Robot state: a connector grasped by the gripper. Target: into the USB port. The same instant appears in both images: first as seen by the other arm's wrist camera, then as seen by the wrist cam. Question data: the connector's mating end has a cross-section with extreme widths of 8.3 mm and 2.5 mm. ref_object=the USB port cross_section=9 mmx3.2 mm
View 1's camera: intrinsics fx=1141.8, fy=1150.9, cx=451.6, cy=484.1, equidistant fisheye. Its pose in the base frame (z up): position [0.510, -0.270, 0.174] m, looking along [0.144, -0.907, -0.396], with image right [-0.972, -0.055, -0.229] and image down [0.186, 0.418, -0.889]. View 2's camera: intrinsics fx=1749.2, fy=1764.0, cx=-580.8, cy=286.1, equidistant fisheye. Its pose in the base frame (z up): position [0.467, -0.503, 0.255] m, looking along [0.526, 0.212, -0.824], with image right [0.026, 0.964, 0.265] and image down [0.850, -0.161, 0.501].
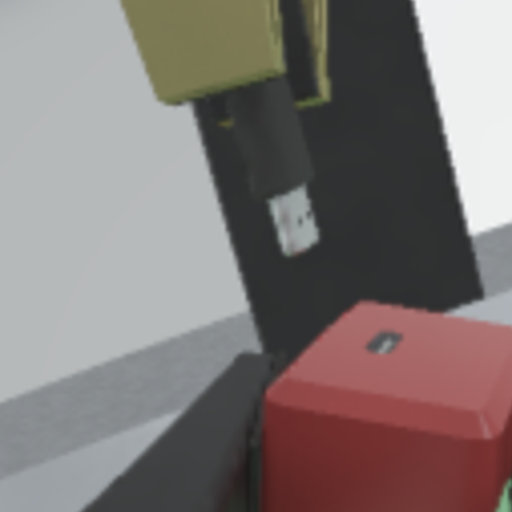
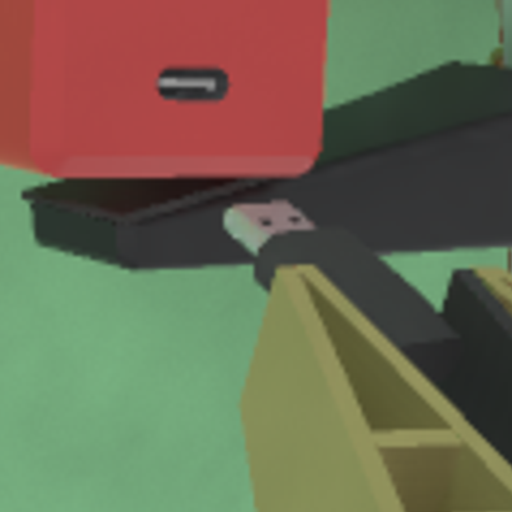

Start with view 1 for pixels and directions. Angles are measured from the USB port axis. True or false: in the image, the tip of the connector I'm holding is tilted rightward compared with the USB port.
True

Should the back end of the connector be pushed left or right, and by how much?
Right, 21°

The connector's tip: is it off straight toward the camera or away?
Toward, by 4°.

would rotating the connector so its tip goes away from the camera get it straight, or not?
yes

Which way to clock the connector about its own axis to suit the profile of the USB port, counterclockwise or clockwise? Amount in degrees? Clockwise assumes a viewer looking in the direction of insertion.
clockwise, 2°

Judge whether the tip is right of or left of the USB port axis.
left

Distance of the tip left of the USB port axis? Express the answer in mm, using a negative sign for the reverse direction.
10.7

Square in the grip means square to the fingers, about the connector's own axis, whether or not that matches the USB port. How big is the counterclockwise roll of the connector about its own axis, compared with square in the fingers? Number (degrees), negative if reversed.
-3

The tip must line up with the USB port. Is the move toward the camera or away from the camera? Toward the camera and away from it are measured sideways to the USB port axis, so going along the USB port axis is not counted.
toward

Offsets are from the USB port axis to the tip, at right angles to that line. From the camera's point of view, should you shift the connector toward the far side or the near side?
The near side
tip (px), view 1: (301, 247)
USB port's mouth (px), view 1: (384, 341)
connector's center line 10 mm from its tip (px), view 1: (278, 164)
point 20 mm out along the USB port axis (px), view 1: (402, 173)
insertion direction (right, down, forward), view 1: [-0.12, 0.90, 0.41]
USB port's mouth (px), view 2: (193, 84)
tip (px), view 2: (255, 214)
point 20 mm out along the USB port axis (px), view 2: (333, 104)
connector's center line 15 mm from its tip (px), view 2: (354, 302)
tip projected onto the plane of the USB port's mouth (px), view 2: (190, 198)
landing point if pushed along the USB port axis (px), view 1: (295, 328)
